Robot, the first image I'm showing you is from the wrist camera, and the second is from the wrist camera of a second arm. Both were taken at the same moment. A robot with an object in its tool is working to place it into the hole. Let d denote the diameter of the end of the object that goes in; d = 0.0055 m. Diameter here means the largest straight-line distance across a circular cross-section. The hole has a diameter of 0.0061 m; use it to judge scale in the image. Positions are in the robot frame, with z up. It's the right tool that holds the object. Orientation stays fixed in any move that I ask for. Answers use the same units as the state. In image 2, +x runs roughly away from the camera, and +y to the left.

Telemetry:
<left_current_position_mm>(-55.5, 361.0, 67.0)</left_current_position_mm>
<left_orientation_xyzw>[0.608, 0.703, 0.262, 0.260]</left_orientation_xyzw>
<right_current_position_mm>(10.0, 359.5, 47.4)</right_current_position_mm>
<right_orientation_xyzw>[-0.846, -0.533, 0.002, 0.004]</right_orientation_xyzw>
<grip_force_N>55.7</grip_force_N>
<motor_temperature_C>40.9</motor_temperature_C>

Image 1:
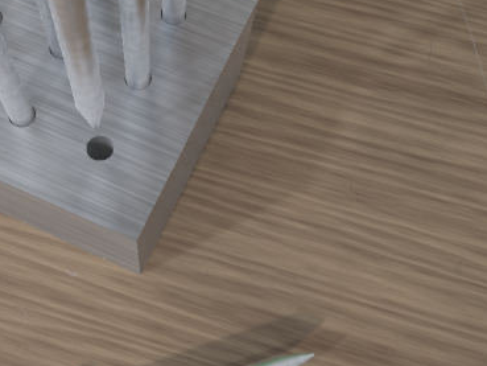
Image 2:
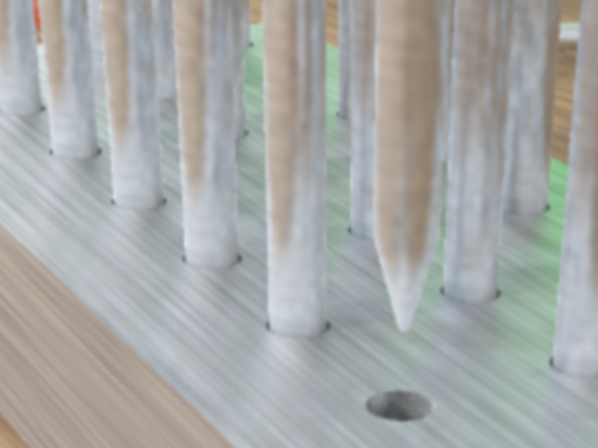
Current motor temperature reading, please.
40.9 C
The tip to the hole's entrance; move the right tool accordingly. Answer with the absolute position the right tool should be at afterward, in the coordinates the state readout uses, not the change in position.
(9.8, 359.6, 40.4)
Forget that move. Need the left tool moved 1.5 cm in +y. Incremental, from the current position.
(0.0, 15.0, 0.0)
